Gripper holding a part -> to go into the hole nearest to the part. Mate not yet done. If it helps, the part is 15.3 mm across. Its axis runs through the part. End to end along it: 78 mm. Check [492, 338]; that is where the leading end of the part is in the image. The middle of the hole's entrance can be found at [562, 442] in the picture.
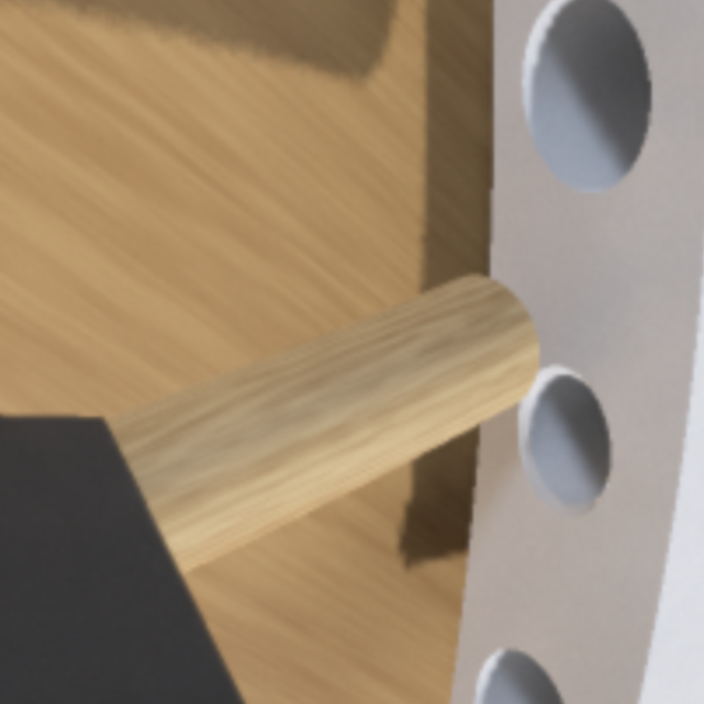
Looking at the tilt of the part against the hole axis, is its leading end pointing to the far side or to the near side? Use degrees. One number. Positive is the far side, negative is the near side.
13

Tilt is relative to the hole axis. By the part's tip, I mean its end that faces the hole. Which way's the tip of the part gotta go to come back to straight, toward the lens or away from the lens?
Toward

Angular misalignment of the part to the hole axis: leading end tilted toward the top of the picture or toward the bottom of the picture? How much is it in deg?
up, 11°

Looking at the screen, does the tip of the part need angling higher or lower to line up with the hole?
Lower

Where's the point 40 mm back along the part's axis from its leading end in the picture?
[225, 460]

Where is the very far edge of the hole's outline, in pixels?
[524, 447]

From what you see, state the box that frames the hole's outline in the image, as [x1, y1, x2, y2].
[522, 375, 605, 508]

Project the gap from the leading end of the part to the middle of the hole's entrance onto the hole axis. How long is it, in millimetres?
7.9 mm

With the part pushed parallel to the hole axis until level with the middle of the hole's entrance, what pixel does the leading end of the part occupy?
[546, 329]

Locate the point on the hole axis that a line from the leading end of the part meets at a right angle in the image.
[508, 454]
